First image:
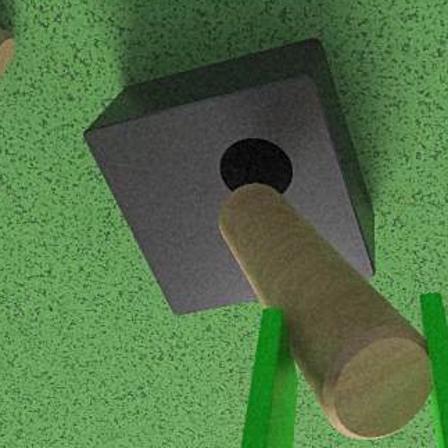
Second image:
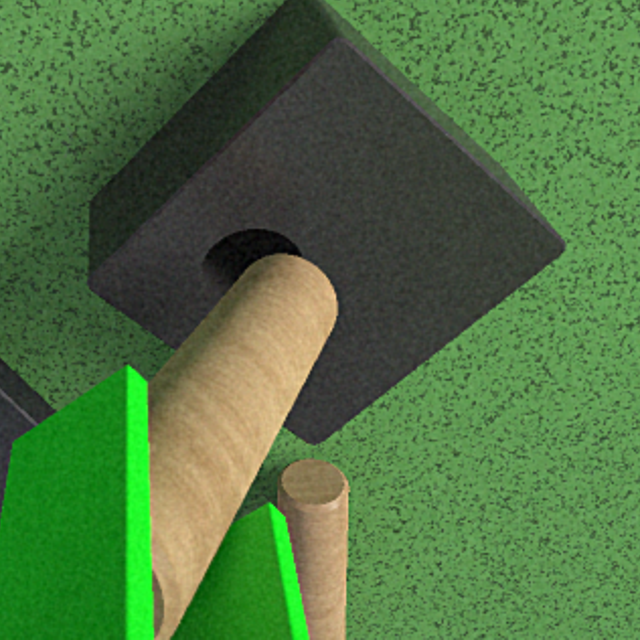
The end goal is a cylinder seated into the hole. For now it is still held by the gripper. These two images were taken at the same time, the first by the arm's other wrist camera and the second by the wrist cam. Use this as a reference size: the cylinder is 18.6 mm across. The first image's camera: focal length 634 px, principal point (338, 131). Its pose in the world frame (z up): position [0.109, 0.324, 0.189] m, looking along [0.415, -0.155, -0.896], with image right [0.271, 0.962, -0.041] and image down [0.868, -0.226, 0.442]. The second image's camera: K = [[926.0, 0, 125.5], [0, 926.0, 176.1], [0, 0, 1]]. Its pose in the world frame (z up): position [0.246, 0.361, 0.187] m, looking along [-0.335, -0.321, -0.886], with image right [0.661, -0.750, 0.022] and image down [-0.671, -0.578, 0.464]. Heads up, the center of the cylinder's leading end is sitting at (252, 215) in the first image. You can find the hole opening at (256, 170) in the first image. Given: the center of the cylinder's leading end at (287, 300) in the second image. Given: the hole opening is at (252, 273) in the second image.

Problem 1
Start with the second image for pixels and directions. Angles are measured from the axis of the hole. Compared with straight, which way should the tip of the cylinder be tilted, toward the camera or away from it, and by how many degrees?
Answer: Toward the camera, 19°

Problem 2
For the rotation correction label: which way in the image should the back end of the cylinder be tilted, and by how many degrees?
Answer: Right, 20°

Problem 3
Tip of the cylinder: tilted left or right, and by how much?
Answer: Right by 20°

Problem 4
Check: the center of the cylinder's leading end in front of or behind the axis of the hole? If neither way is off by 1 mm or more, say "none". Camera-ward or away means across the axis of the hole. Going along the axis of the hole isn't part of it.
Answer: In front

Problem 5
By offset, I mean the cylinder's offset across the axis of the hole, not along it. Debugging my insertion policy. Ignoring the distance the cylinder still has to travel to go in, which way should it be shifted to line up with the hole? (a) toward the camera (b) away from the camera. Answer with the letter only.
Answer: b
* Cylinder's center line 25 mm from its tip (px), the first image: (277, 248)
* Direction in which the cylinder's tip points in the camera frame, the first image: [-0.36, -0.18, 0.92]
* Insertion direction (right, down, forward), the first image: [0.04, -0.44, 0.90]
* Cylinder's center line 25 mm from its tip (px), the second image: (250, 355)
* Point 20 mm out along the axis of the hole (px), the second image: (268, 335)
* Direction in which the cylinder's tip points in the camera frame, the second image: [0.40, -0.24, 0.89]
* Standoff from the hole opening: 14.5 mm
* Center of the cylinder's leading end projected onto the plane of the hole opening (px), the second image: (274, 257)
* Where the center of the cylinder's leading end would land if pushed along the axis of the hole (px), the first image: (260, 187)
